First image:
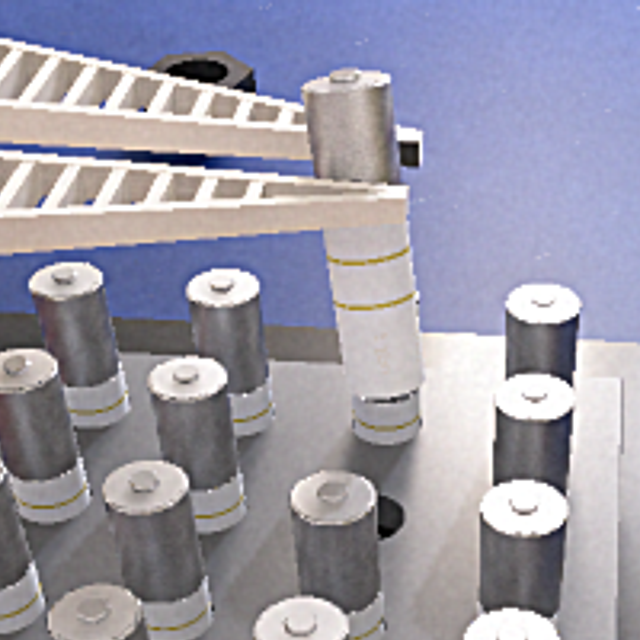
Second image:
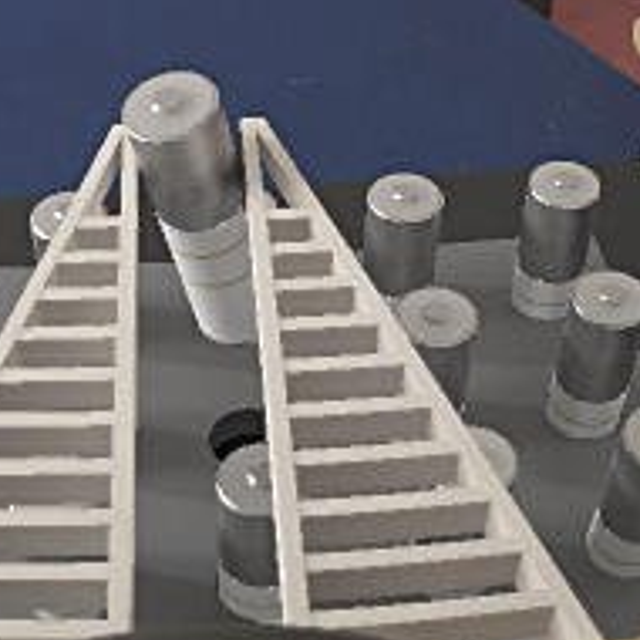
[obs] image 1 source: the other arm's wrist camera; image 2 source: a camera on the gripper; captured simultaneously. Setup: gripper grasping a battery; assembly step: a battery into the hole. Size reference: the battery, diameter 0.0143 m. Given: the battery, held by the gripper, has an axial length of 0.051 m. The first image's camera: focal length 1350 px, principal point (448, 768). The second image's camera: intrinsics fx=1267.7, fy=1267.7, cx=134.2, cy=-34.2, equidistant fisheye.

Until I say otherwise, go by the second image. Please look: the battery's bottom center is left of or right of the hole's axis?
left
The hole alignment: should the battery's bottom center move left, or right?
right
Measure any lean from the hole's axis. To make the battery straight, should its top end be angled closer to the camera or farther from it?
It should be angled farther from the camera.
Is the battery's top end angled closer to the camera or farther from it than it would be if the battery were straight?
It's angled closer to the camera.
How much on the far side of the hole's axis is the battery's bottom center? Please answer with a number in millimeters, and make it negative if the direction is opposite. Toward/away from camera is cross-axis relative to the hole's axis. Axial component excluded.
5
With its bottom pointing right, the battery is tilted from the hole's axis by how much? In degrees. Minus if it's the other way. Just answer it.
11
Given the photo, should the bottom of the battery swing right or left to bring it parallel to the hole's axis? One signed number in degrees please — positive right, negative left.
-11
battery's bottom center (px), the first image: (386, 384)
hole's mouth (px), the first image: (367, 517)
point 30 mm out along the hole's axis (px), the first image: (359, 385)
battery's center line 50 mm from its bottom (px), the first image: (345, 80)
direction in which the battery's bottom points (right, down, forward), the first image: [0.10, 0.79, 0.60]
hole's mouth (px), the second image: (249, 439)
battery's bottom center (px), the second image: (239, 310)
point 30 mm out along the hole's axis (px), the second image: (250, 327)
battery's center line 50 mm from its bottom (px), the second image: (168, 104)
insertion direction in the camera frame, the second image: [0.06, 0.87, 0.49]
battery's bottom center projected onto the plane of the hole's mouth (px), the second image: (240, 420)
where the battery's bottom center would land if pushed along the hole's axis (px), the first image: (391, 514)
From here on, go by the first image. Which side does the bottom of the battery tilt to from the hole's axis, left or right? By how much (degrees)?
right, 5°
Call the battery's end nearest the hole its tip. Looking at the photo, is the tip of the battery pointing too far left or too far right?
It's pointing too far right.
